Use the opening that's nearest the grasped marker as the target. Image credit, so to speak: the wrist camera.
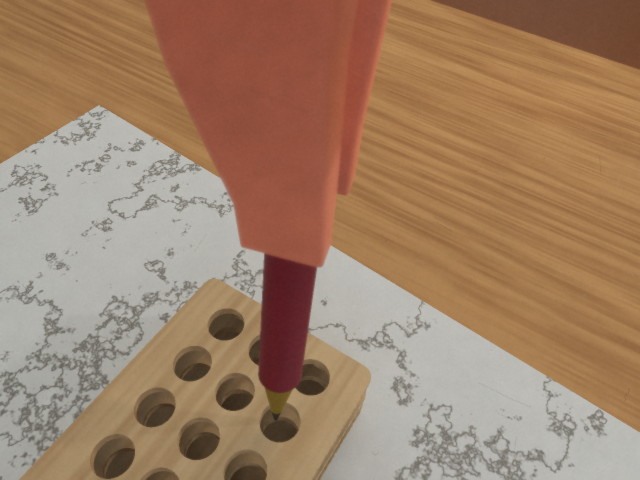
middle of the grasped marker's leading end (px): [275, 418]
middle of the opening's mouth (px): [280, 421]
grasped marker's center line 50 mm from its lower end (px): [282, 346]
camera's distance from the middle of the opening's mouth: 23.6 cm
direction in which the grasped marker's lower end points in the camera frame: [-0.11, 0.74, 0.66]
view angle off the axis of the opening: 19.2°
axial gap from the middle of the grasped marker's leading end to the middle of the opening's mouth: 2 mm
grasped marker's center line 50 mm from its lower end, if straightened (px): [273, 367]
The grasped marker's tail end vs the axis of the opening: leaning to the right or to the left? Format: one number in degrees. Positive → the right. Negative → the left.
3.8
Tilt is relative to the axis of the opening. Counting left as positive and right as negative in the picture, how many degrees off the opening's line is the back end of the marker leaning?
-3.8°
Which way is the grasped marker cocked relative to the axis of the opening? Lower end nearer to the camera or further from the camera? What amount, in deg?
nearer, 9.8°
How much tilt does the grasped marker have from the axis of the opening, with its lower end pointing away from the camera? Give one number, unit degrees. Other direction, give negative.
-9.8
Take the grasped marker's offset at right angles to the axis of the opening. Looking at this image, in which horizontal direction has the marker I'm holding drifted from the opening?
To the left.
